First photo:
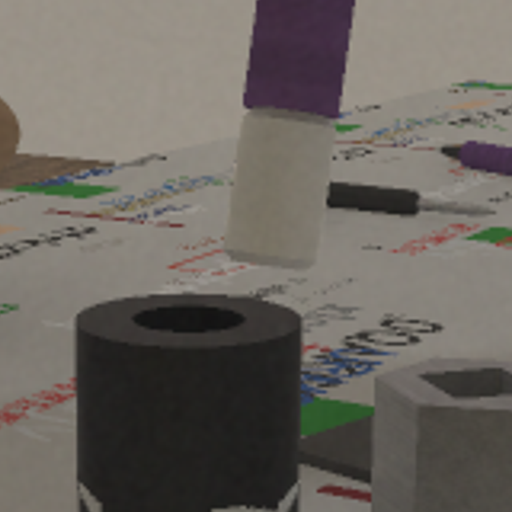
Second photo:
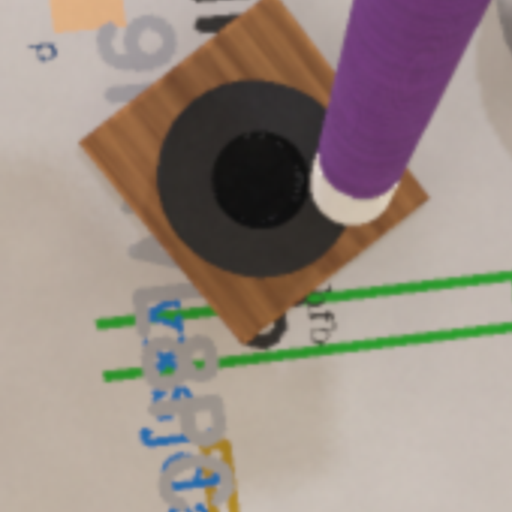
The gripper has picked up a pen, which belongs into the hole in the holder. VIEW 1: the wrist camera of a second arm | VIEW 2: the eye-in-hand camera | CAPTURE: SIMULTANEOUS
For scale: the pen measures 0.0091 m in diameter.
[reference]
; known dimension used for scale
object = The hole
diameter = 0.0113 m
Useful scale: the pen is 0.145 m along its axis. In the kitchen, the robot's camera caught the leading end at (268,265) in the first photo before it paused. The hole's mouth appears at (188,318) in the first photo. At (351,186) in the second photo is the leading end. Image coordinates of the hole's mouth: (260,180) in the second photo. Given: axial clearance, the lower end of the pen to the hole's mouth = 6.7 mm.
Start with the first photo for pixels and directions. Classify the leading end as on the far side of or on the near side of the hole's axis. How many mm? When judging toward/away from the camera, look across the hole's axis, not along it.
Near side, 6.2 mm
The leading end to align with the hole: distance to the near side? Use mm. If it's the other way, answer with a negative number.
-6.2
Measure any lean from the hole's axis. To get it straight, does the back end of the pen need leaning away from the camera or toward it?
Toward the camera
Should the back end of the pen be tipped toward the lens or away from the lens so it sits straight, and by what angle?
Toward the lens, 11°
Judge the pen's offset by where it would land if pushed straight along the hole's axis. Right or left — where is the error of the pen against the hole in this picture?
Right
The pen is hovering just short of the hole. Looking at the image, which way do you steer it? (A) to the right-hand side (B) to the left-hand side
B
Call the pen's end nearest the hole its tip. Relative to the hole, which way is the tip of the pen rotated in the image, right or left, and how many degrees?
Left, 7 degrees
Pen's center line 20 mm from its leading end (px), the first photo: (298,54)
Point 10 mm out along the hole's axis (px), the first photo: (188,219)
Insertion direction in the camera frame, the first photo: [-0.01, 0.96, 0.27]
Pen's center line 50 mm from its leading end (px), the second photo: (402,46)
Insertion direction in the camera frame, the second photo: [-0.13, -0.15, 0.98]
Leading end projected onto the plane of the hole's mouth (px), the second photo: (346,185)
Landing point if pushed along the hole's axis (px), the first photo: (267,334)
